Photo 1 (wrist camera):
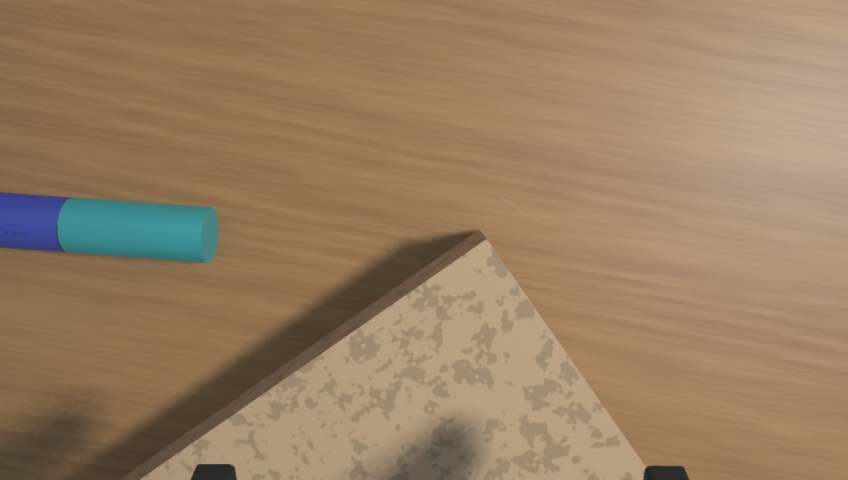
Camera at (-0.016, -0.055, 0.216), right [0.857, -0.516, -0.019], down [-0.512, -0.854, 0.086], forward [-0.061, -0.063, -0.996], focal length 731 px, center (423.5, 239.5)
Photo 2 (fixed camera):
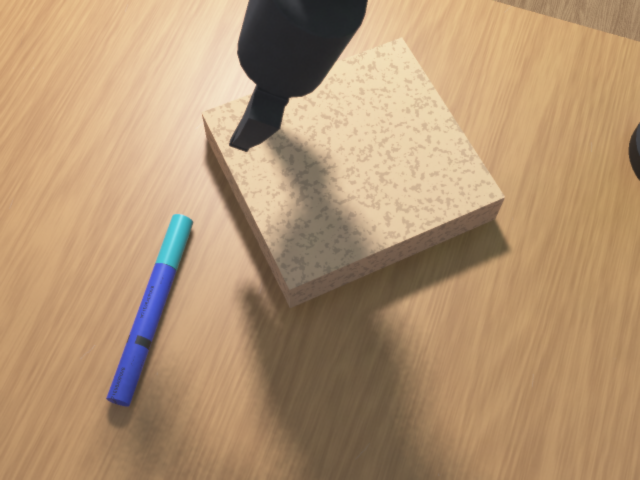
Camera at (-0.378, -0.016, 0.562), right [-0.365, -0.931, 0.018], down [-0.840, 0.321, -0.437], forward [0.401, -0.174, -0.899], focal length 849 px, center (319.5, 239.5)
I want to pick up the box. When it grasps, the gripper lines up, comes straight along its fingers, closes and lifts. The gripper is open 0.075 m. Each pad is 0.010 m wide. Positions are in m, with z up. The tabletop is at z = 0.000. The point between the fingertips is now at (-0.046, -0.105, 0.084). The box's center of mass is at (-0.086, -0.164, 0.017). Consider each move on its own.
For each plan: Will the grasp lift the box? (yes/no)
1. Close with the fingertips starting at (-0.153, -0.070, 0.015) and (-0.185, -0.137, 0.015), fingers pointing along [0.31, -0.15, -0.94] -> no
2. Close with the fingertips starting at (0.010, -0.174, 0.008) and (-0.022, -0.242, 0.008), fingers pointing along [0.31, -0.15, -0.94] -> no
